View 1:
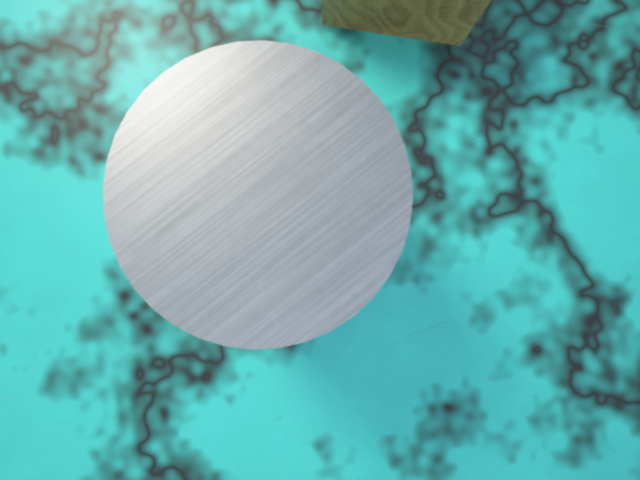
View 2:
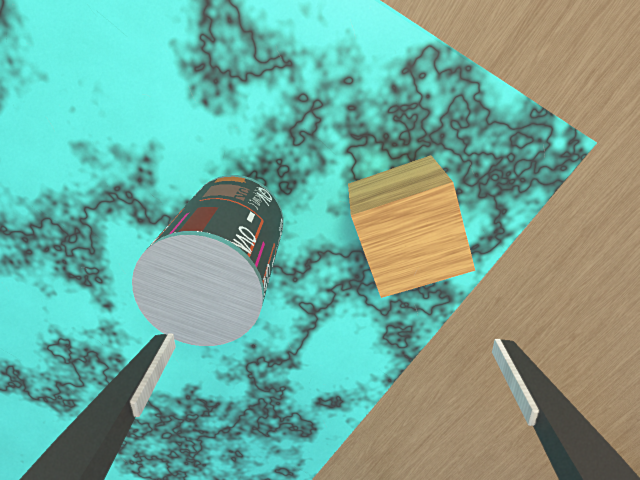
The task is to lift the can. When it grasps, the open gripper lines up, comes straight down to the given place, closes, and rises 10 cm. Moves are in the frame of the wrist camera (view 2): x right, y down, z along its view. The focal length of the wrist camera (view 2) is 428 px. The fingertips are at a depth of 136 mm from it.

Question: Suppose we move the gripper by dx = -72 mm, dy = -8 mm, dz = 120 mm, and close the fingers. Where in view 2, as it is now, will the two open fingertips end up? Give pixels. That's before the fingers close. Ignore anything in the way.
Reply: [122, 279] and [290, 282]

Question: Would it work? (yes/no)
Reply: yes
